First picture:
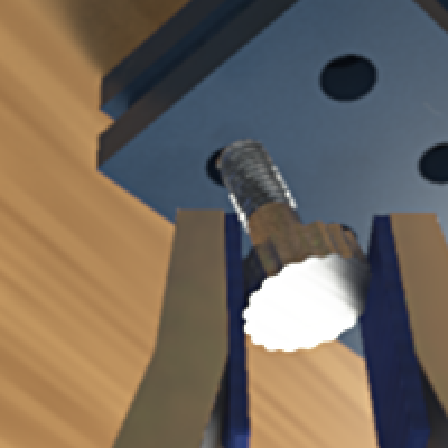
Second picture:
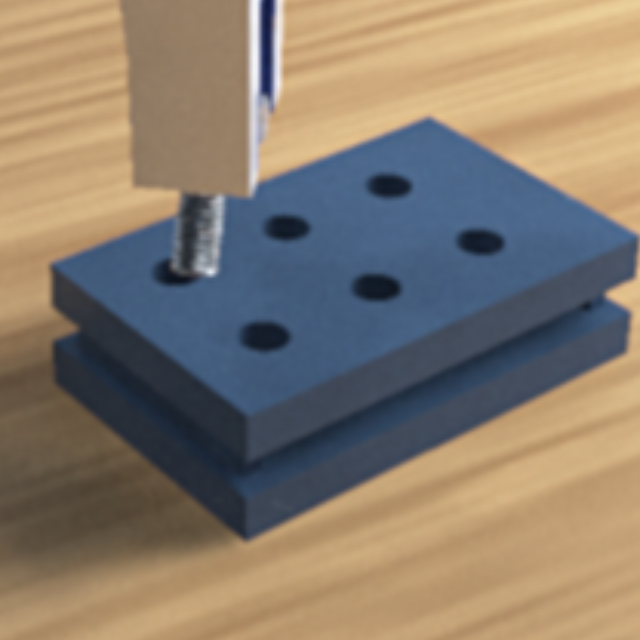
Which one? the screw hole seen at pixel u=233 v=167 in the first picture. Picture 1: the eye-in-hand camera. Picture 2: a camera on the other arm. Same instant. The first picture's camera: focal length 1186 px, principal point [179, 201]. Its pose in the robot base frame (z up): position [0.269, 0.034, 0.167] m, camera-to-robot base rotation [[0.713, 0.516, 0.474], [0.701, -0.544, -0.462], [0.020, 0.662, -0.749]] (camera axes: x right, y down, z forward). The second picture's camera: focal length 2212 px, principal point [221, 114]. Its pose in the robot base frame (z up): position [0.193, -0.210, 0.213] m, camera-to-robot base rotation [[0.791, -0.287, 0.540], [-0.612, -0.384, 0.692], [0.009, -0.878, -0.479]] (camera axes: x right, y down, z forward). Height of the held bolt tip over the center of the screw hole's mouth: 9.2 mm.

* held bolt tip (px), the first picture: [241, 157]
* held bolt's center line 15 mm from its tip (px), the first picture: [285, 250]
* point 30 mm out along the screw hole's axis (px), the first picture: [248, 346]
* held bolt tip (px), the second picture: [193, 268]
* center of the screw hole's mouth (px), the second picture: [263, 336]
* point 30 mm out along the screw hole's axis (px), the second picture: [268, 131]
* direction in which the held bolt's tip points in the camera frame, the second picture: [-0.11, 0.96, 0.25]
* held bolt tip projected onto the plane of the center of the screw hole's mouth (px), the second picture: [193, 329]
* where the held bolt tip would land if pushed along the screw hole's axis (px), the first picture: [237, 109]
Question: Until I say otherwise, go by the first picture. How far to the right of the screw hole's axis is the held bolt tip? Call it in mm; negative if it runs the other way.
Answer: 1.2
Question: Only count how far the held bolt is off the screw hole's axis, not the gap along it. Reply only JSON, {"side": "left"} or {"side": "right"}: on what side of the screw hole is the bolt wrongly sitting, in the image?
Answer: {"side": "right"}
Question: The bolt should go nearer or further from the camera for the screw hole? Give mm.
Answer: Further, 9.1 mm.
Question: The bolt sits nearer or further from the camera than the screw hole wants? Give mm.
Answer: Nearer, 9.1 mm.
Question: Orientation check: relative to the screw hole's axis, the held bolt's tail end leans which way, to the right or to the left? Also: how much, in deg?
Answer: 14.4° right
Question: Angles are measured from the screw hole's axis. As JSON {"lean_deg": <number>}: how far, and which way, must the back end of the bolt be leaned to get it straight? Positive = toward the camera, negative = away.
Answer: {"lean_deg": 5.3}
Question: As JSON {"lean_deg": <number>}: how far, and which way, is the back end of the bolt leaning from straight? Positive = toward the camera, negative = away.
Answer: {"lean_deg": -5.3}
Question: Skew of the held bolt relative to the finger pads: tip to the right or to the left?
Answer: left
